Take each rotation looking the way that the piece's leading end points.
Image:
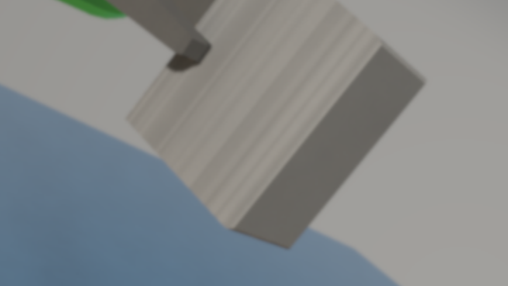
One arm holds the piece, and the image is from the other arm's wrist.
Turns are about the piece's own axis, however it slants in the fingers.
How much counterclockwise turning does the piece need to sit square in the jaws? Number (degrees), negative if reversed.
-5.2
